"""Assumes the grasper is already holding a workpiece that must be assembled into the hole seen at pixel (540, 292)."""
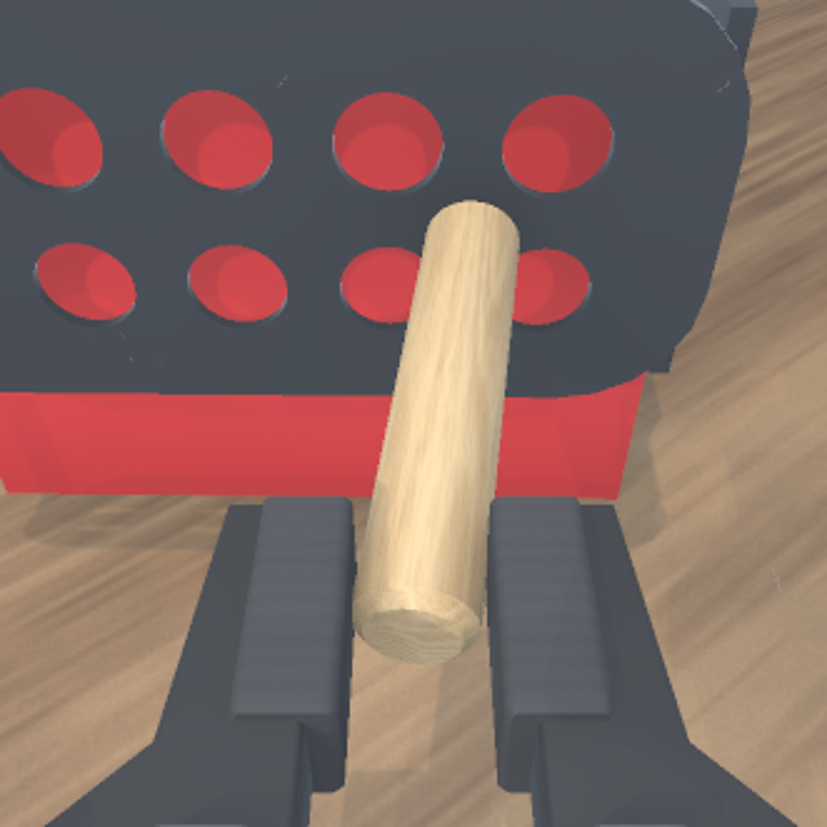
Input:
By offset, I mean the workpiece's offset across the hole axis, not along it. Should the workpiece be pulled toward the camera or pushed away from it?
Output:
pushed

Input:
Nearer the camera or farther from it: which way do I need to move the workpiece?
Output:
Farther from it.

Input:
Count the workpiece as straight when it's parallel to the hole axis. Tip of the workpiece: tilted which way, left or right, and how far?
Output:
7.7° to the right

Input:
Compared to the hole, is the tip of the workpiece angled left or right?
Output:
Right.

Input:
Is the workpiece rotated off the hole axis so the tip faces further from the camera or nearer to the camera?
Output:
Nearer

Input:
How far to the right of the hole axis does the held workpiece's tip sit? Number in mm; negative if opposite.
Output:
-8

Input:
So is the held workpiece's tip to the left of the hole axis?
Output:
Yes
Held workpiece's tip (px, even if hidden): [473, 235]
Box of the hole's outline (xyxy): [491, 249, 590, 331]
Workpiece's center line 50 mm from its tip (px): [426, 549]
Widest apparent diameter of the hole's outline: 100 px
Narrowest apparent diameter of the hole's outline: 81 px
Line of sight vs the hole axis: 35.1 deg
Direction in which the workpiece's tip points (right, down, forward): [0.12, -0.75, 0.65]
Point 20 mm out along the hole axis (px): [555, 387]
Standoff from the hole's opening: 1 mm
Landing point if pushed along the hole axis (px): [473, 231]
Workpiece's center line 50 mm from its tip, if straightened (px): [494, 528]
